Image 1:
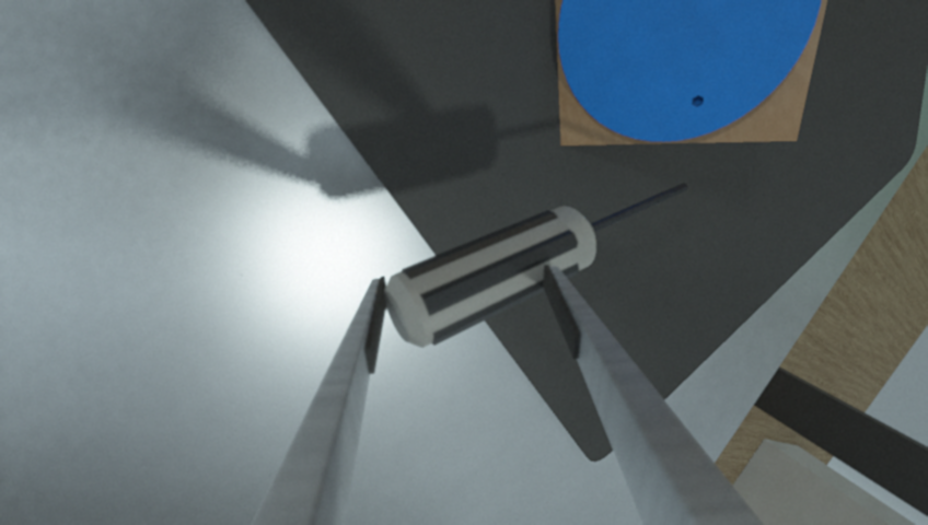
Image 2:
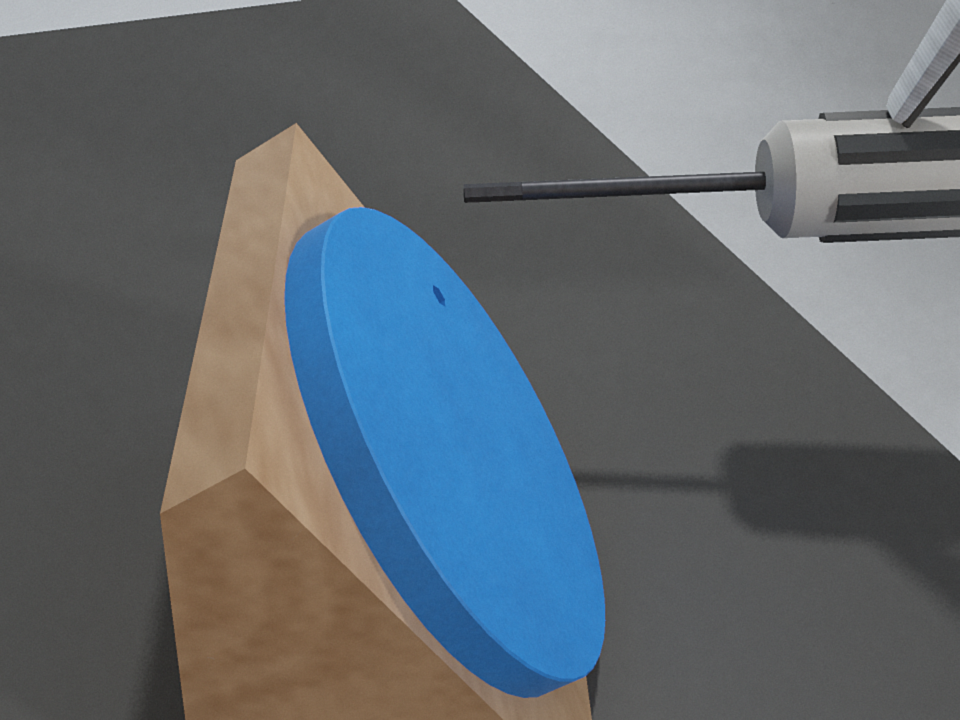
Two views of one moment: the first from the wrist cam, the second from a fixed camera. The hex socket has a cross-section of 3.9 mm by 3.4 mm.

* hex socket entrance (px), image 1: x=697, y=101
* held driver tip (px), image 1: x=684, y=186
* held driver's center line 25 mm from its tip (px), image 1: x=636, y=208
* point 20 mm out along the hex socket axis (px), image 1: x=694, y=114
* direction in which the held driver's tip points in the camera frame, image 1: [0.84, -0.36, 0.40]
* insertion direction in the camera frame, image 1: [0.46, -0.48, 0.75]
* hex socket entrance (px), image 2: x=439, y=295
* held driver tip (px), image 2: x=463, y=193
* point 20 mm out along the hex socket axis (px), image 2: x=550, y=234
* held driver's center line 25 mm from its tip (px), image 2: x=609, y=187
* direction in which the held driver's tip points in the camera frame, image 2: [-1.00, 0.04, -0.01]
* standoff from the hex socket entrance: 4.8 mm
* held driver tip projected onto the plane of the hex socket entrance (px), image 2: x=440, y=207
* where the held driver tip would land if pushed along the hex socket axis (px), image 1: x=685, y=182

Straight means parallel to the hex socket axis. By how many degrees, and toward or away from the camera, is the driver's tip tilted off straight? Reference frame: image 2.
16 degrees, toward the camera.

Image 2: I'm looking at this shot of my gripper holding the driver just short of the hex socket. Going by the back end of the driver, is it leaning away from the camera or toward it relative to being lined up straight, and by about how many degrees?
Away from the camera, 16°

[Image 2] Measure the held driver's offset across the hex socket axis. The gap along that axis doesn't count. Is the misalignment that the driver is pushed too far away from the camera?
Yes

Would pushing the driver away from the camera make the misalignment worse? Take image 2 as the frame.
Yes

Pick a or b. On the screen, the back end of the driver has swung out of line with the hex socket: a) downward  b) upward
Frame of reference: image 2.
a

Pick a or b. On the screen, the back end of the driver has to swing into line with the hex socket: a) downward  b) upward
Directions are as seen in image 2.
b
